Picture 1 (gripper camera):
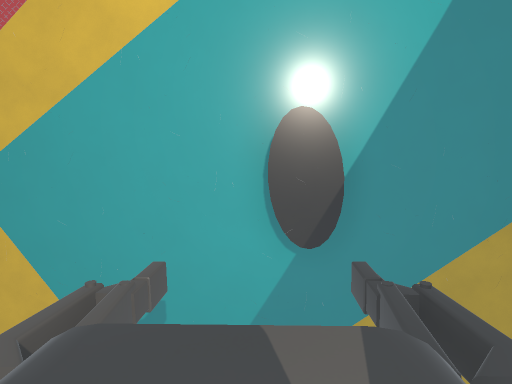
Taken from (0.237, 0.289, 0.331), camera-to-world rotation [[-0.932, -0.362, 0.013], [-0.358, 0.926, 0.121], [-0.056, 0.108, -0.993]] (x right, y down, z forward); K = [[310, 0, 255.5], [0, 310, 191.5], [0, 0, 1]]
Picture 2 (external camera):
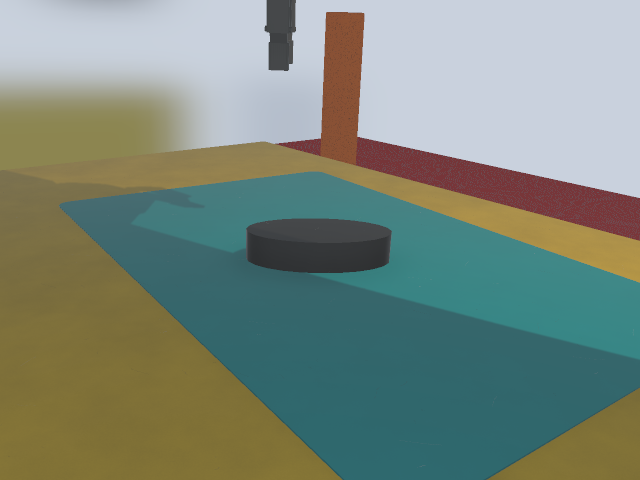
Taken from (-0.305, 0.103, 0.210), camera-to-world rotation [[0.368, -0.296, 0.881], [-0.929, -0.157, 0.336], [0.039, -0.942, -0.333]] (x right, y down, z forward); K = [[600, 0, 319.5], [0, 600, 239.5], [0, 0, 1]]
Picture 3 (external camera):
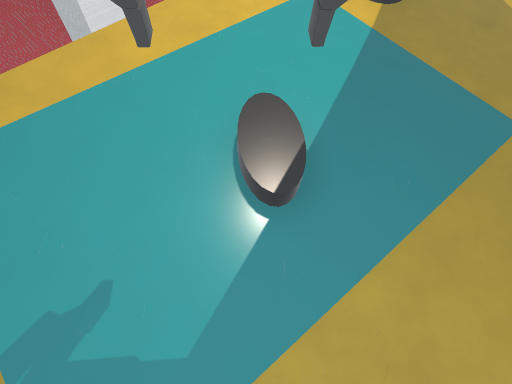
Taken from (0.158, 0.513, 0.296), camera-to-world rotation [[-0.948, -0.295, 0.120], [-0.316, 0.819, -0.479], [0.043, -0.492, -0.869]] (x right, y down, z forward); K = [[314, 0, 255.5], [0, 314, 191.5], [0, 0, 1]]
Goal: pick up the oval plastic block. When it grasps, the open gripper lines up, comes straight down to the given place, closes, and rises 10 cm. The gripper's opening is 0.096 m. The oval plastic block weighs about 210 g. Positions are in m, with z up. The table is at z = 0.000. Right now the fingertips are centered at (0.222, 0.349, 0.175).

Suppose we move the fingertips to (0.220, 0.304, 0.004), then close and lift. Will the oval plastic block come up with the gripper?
No
